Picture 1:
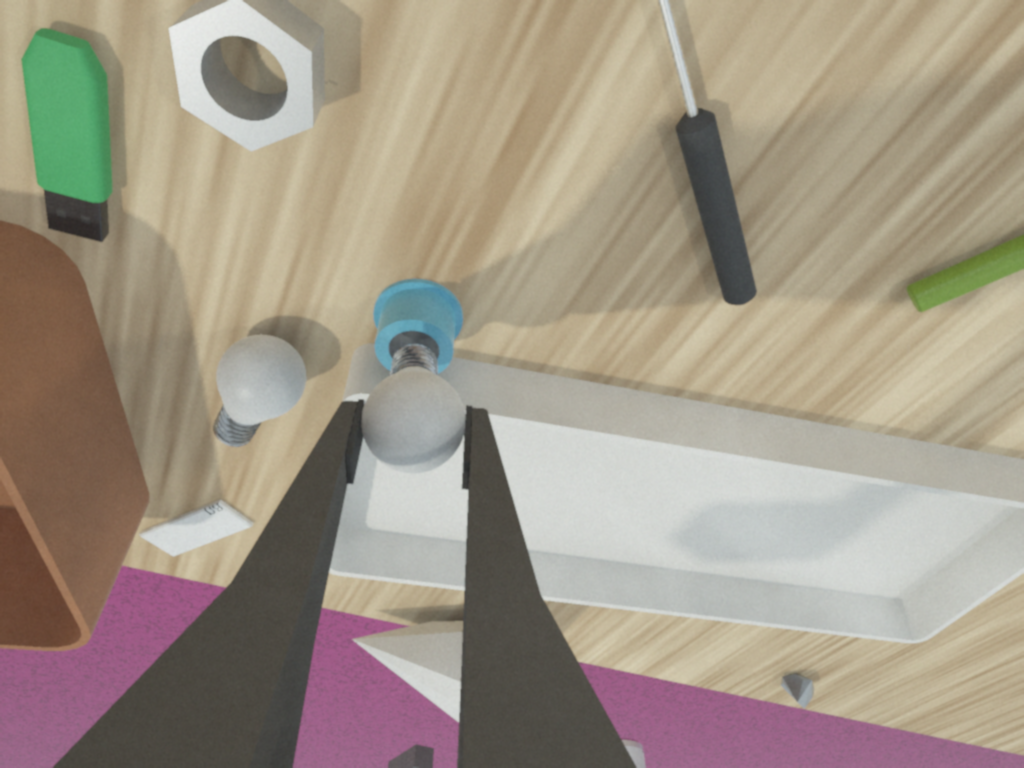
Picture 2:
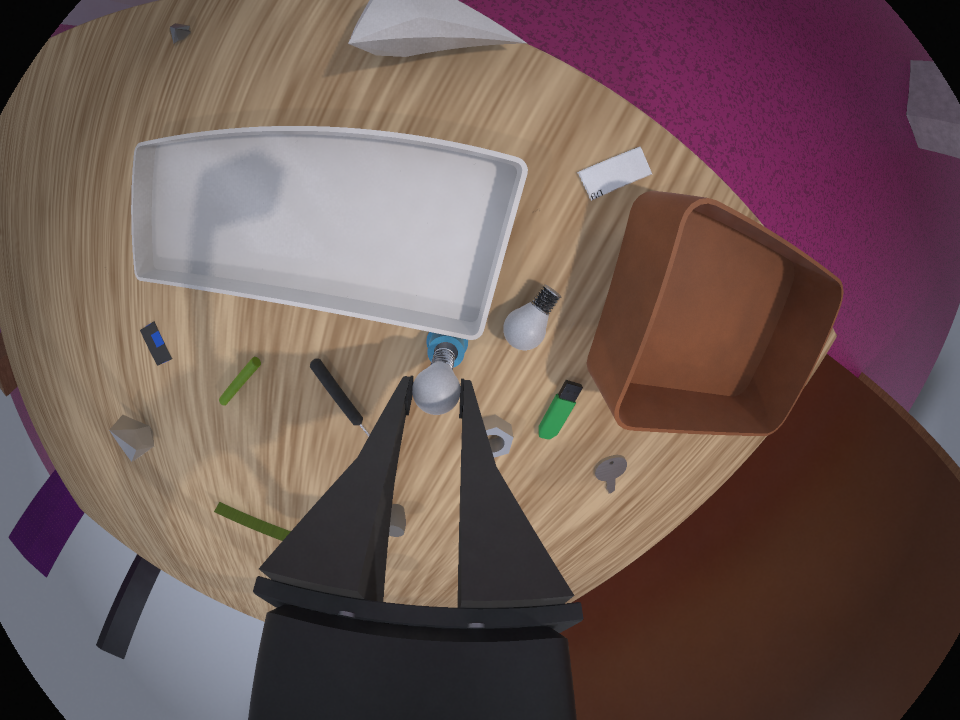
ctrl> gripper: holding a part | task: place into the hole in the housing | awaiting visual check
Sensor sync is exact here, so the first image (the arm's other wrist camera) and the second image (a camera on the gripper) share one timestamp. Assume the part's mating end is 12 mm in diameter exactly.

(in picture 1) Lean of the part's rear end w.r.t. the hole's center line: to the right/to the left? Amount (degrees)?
3 degrees right
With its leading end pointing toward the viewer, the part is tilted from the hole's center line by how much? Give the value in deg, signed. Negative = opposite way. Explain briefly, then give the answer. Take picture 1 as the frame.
If it were straight, the part would be seen about 43° from end-on
It's seen about 31° from end-on
Its rear end leans 43 - 31 = 12° toward the viewer, so its leading end points away from the viewer
So: -12
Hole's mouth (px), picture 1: (414, 350)
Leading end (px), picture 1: (414, 362)
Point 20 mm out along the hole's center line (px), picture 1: (406, 405)
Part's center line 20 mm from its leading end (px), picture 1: (414, 406)
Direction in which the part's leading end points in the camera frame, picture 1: [-0.11, -0.53, 0.84]
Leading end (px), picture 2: (444, 355)
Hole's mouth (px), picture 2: (445, 352)
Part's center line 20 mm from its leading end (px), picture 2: (438, 381)
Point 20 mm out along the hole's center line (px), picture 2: (443, 371)
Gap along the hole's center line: 4.2 mm
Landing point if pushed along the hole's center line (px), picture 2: (445, 352)
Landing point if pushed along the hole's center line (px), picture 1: (416, 351)
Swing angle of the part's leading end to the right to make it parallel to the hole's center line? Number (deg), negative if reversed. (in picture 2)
-4
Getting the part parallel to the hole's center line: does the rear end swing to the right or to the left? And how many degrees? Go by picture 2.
4 degrees right
